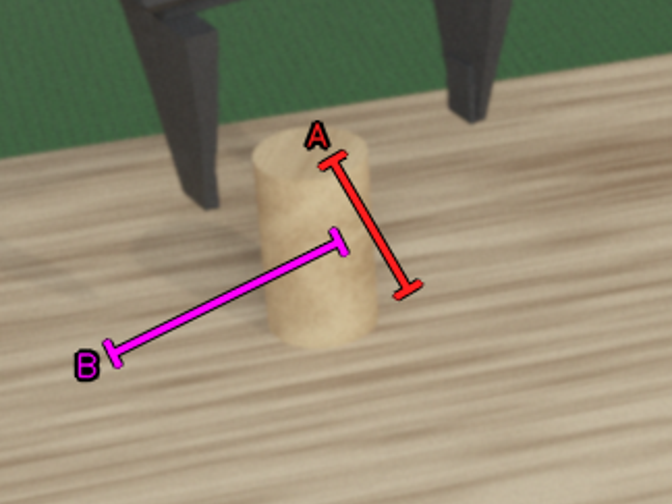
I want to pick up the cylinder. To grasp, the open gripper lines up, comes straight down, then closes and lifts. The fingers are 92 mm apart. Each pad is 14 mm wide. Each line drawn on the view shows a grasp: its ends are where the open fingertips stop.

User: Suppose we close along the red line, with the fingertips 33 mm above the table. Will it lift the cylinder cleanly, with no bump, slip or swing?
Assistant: Yes.
